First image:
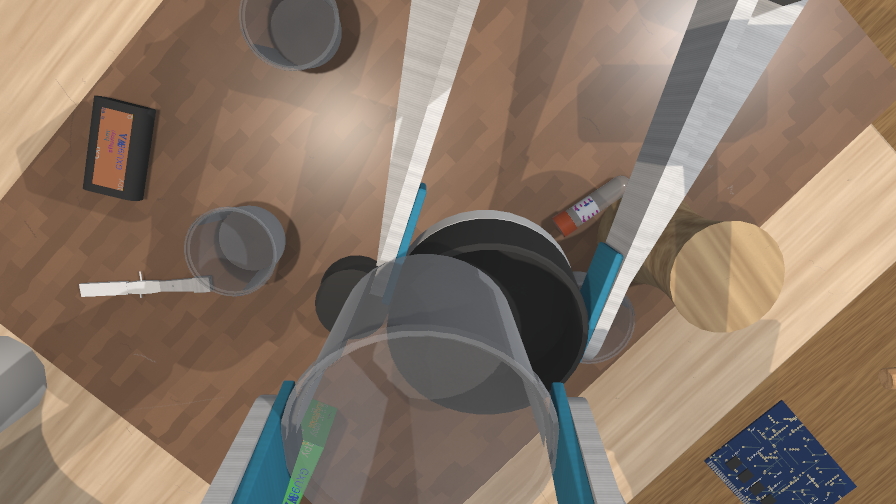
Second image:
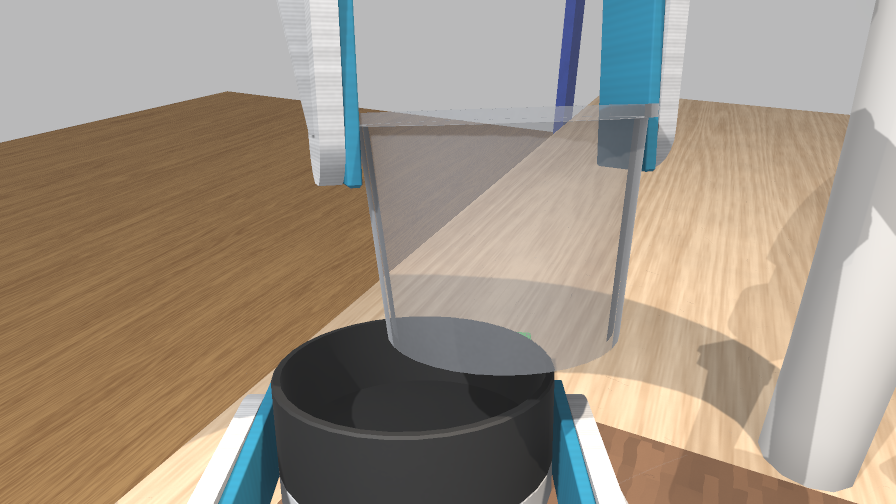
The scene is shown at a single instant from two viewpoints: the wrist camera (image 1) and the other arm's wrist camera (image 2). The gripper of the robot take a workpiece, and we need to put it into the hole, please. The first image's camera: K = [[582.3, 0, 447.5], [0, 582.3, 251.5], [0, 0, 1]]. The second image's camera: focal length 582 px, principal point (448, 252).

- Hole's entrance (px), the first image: (487, 335)
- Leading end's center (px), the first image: (427, 331)
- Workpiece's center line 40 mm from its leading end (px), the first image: (420, 448)
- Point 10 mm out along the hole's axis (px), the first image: (489, 357)
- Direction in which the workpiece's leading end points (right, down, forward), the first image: [0.00, -0.43, 0.90]
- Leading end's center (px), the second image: (501, 325)
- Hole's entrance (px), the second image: (414, 362)
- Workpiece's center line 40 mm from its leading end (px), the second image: (499, 109)
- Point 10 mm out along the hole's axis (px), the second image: (413, 314)
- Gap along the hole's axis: 7.7 mm
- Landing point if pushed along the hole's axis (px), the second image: (501, 363)
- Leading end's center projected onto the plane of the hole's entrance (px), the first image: (428, 315)

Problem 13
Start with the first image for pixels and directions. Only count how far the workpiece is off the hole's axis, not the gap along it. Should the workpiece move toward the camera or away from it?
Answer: away

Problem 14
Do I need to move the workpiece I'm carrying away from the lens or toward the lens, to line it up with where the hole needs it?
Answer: I need to move it away from the lens.
